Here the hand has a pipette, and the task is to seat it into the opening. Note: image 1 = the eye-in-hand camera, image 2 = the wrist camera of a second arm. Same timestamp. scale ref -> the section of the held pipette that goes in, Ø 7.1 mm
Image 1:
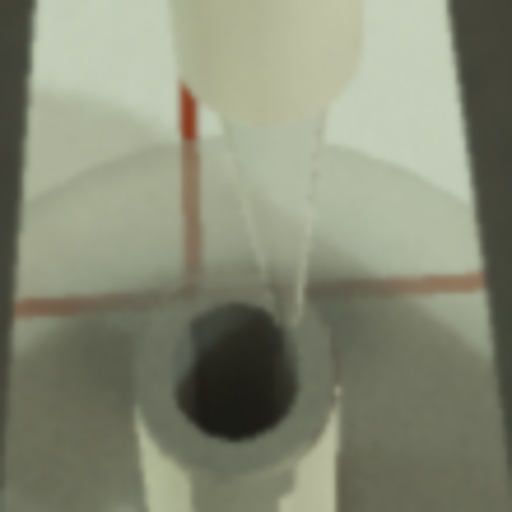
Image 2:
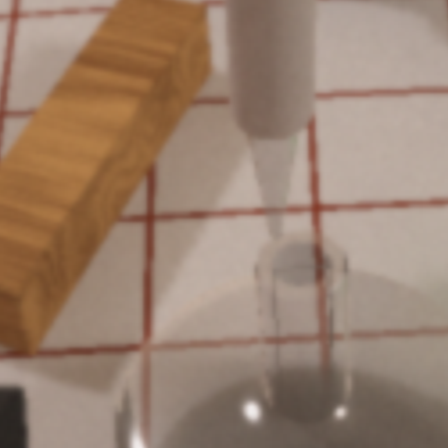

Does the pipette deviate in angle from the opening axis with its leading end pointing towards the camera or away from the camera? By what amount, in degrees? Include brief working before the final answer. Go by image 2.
If it were straight, the pipette would be seen about 43° from end-on
It's seen about 34° from end-on
Its top leans 43 - 34 = 9° towards the camera, so its leading end points away from the camera
So: Away, 9°

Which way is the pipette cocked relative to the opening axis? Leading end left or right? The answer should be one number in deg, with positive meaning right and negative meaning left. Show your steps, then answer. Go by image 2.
Leading end at (275, 236)
30 mm back along its center line: (272, 96)
If it were straight, that would be at (264, 67)
The difference has a component of 6.3 px right
At about 8.36 px/mm, that's 6.3 / 8.36 = 0.8 mm
Its top leans asin(0.8 / 30) = 2° that way, so its leading end points left
So: -2

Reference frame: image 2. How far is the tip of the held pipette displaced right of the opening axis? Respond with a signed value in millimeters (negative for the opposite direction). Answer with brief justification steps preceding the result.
Leading end at (275, 236), opening at (301, 263)
Gap along the axis ≈ 6.5 mm
Pushed straight in, it lands at (277, 268)
Its miss has a component of 23.8 px left
Scale that way ≈ 7.32 px/mm
Offset = 23.8 / 7.32 = 3.3 mm
So: -3.3

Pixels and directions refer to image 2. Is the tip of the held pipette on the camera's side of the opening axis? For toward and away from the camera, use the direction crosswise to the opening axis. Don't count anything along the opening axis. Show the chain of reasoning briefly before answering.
Image 2: leading end at (275, 236), opening at (301, 263)
Image 1: leading end at (287, 317), opening at (235, 370)
Let g be the gap along the axis, d the offset away from image 2's camera, and s the offset to the right in image 2
s ≈ -3.3 mm
In image 2 it looks 3.9 mm out along the axis: 0.67 g + 0.75 d + 0.01 s = 3.9
In image 1 it looks 2.7 mm out along the axis: 0.33 g - 0.95 d - 0.01 s = 2.7
Solving: g = 6.5 mm, d = -0.6 mm
So: Yes
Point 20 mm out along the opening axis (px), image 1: (229, 242)
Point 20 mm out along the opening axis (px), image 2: (295, 159)
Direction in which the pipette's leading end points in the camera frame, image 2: [-0.08, 0.48, 0.87]
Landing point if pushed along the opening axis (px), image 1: (287, 356)

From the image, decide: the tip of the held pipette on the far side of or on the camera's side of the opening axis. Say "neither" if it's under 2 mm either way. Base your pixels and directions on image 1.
neither

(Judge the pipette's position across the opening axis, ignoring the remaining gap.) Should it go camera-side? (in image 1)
Yes.
